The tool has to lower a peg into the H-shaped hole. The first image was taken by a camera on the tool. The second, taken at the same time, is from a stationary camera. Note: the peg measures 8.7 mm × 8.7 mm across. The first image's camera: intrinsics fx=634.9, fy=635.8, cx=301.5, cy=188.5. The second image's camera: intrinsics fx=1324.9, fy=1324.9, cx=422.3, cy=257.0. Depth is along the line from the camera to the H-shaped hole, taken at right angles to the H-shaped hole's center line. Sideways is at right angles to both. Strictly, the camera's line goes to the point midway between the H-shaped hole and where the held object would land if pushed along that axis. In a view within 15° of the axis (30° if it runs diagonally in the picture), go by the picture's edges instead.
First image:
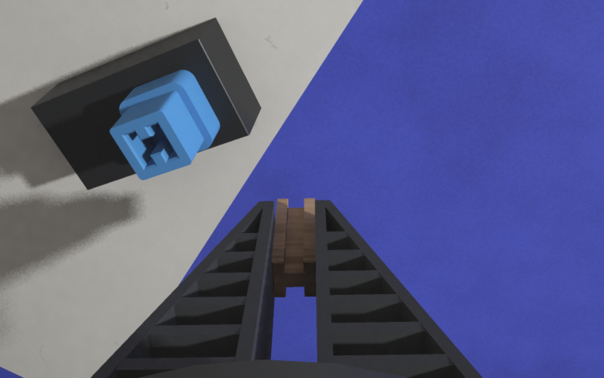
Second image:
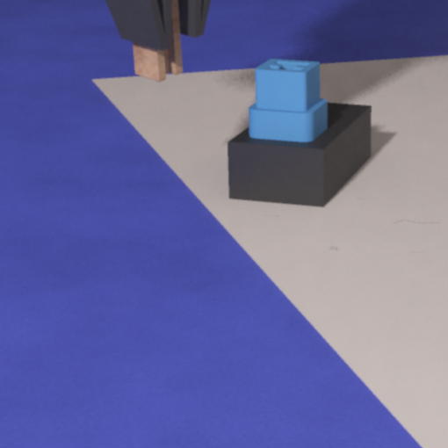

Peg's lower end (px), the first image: (296, 214)
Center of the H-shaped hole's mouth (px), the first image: (150, 146)
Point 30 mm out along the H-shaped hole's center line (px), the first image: (98, 222)
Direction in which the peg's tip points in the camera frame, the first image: [0.01, -0.46, 0.89]
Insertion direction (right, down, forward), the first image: [0.14, -0.54, 0.83]
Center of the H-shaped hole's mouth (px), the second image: (287, 65)
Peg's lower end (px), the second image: (159, 73)
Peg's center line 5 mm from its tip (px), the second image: (157, 56)
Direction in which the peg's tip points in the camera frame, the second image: [-0.03, 0.87, 0.49]
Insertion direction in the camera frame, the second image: [-0.02, 0.94, 0.35]
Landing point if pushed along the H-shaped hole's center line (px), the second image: (159, 77)
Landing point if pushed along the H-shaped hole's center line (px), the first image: (297, 211)
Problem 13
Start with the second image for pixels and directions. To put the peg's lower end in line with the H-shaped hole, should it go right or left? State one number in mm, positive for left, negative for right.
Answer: -34.7
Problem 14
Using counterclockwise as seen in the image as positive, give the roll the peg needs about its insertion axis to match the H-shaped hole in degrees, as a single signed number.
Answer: 22
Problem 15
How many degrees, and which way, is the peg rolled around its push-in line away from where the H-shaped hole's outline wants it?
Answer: 22° clockwise.
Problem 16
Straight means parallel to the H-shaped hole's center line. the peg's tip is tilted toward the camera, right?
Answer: no
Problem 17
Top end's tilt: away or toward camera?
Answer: toward
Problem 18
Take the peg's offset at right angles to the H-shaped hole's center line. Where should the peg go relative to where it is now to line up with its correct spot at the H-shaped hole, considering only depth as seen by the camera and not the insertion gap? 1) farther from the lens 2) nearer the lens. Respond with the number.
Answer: 1
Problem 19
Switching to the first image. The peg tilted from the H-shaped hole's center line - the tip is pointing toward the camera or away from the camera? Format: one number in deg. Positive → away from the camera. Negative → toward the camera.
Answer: +8
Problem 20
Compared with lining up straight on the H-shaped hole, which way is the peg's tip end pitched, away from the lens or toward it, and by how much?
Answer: Away from the lens, 8°
